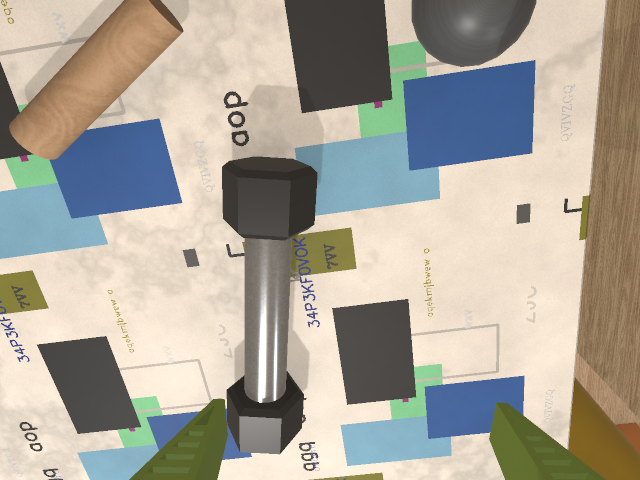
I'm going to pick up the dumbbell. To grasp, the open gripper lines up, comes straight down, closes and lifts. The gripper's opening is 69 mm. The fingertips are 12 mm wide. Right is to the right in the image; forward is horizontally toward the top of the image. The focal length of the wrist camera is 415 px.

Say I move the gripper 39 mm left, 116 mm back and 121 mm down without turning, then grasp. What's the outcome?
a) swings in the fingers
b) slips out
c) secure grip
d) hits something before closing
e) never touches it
a

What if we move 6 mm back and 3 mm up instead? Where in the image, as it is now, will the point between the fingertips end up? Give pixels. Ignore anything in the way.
(359, 447)

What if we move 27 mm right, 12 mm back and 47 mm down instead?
(419, 349)

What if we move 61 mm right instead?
(594, 421)

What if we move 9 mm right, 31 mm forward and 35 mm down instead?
(382, 256)

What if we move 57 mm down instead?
(347, 307)

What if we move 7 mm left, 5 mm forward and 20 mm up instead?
(335, 471)

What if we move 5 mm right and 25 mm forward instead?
(383, 336)
